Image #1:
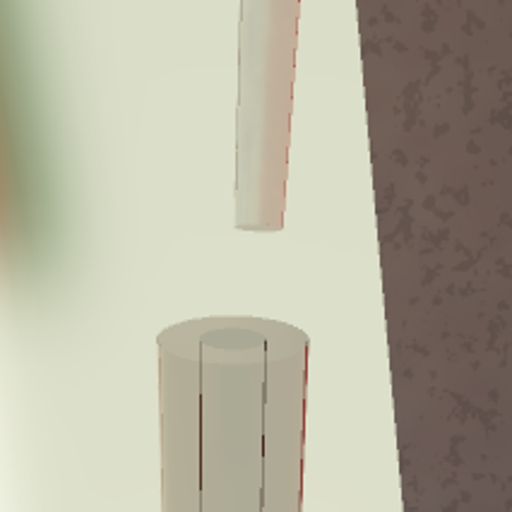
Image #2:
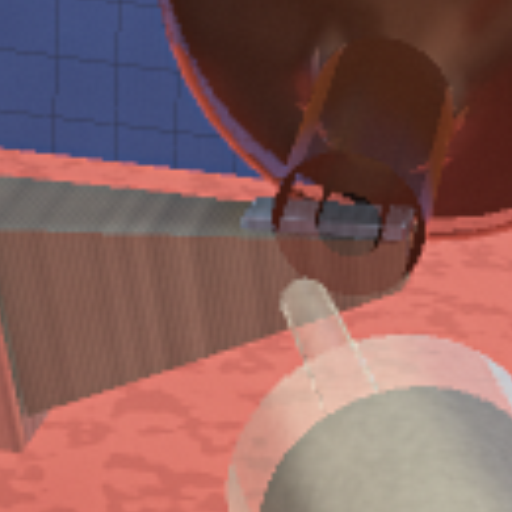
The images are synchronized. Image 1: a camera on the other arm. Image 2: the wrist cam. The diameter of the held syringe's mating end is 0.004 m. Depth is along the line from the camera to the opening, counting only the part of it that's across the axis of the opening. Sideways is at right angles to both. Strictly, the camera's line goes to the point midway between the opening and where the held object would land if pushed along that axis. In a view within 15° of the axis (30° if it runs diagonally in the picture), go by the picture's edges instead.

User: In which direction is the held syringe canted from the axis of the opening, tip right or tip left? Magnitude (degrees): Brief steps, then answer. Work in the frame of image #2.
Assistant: Tip at (304, 300)
20 mm back along its center line: (379, 460)
If it were straight, that would be at (255, 458)
The difference has a component of 119.2 px right
At about 16.95 px/mm, that's 119.2 / 16.95 = 7.0 mm
Its back end leans asin(7.0 / 20) = 20° that way, so its tip points left
=> 20° left
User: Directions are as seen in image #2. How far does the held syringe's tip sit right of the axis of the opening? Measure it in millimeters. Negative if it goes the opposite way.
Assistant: -1.4
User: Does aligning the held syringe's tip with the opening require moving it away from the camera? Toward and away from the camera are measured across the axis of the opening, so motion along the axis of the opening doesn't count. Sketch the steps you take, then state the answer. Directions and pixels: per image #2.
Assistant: Image #2: tip at (304, 300), opening at (349, 225)
Image #1: tip at (258, 228), opening at (232, 338)
Let g be the gap along the axis, d the offset away from image #2's camera, and s the offset to the right in image #2
s ≈ -1.4 mm
In image #2 it looks 5.6 mm out along the axis: 0.46 g + 0.89 d + 0.01 s = 5.6
In image #1 it looks 6.9 mm out along the axis: 0.95 g - 0.11 d + 0.29 s = 6.9
Solving: g = 7.9 mm, d = 2.2 mm
=> No
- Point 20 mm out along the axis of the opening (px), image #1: (235, 15)
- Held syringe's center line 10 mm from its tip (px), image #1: (266, 61)
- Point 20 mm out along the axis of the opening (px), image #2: (306, 369)
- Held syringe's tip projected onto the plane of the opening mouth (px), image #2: (321, 246)
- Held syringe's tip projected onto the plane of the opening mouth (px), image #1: (256, 348)
